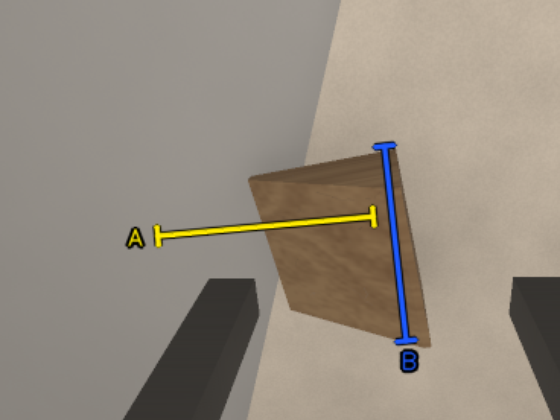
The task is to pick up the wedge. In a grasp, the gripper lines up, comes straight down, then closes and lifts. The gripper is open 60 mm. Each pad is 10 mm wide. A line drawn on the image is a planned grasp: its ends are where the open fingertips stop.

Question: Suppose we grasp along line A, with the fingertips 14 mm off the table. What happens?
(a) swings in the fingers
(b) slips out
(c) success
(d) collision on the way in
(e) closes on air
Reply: d
